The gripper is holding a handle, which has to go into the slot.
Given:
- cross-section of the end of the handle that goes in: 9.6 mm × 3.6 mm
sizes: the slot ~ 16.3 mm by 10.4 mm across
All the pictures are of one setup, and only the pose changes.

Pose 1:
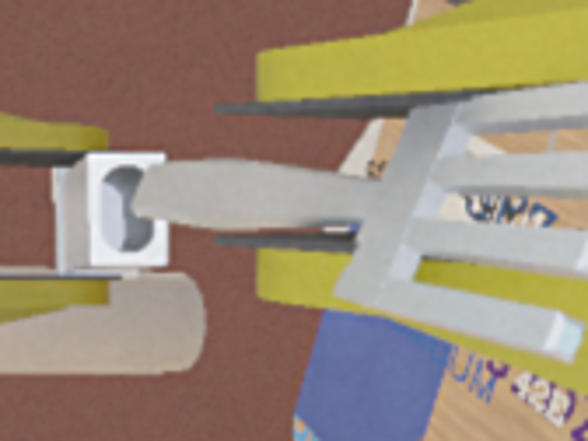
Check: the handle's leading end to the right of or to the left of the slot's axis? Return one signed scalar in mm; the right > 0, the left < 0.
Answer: -0.1

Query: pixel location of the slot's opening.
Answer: [127, 208]

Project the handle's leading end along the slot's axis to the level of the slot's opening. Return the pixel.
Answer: [127, 197]

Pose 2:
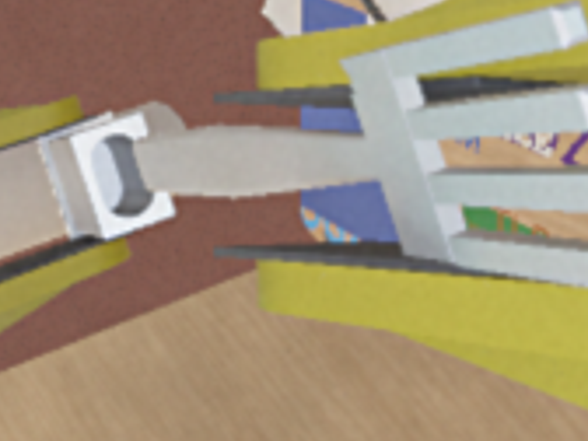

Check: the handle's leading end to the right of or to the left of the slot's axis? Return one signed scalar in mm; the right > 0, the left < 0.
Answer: -0.7

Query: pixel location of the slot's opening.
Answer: [123, 175]

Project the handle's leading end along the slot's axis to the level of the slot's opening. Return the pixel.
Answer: [119, 164]

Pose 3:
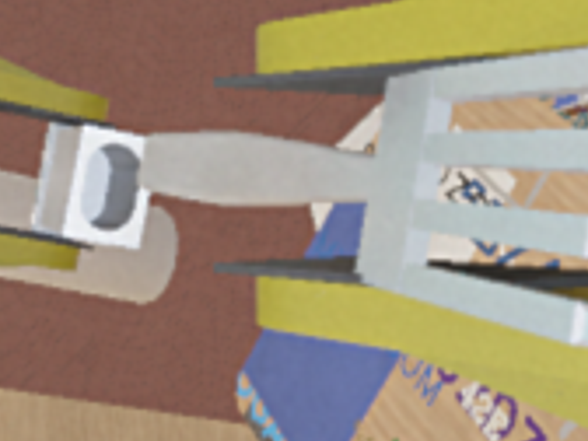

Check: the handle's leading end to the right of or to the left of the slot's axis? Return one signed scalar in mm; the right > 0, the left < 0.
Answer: +3.2

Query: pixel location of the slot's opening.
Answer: [111, 187]

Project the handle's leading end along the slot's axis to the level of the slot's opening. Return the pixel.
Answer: [128, 162]

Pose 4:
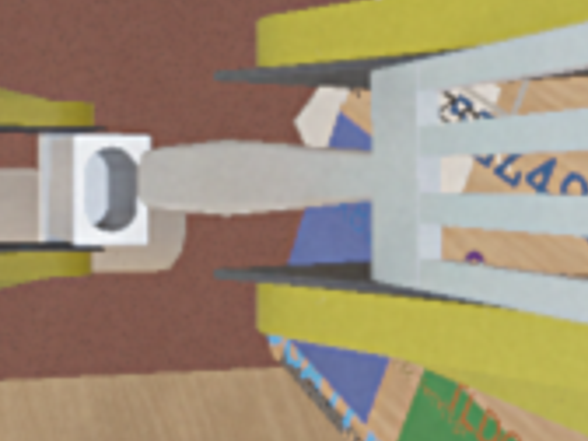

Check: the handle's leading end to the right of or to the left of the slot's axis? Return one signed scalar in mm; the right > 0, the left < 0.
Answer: +1.4

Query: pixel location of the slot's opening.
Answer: [111, 189]

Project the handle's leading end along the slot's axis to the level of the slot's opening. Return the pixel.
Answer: [118, 178]

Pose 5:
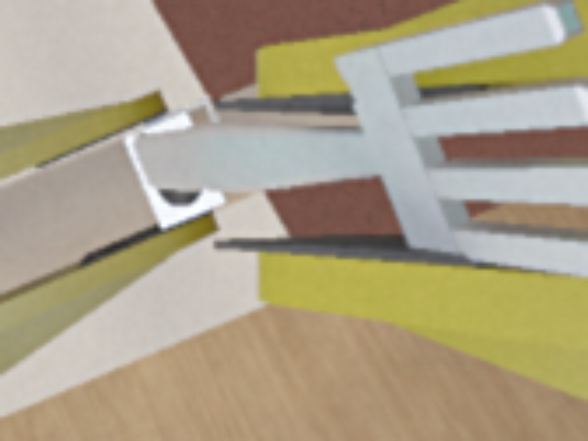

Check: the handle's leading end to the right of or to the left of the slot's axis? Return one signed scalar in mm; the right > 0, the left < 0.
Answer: +1.8

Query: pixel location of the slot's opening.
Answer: [174, 170]

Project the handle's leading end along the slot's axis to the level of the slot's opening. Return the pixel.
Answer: [182, 138]

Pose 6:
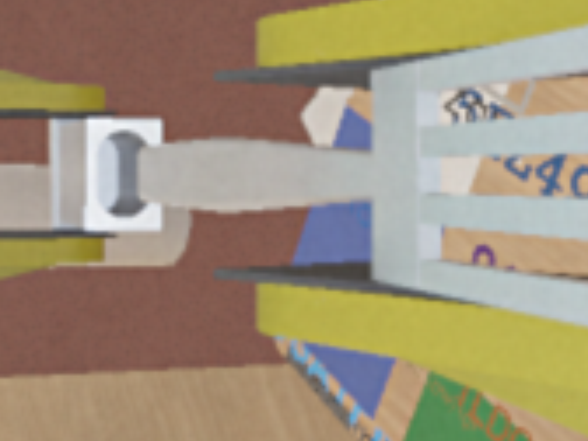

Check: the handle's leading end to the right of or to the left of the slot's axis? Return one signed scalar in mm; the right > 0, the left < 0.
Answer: 0.0

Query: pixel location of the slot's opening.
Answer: [124, 174]

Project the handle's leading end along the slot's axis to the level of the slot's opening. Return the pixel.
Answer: [124, 174]

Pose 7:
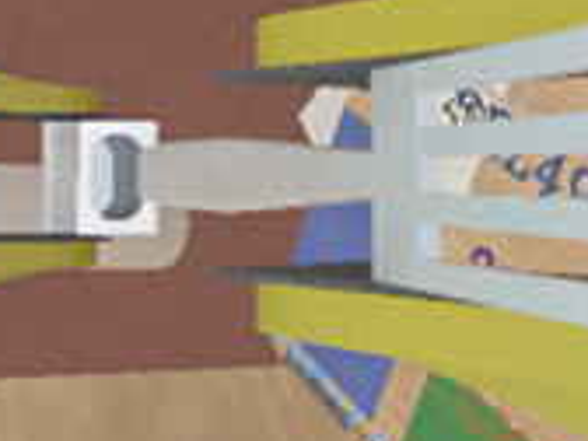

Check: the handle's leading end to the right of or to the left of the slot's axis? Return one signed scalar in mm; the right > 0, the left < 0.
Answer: +1.7

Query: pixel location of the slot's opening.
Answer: [117, 177]

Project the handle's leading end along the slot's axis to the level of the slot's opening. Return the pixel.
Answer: [126, 174]
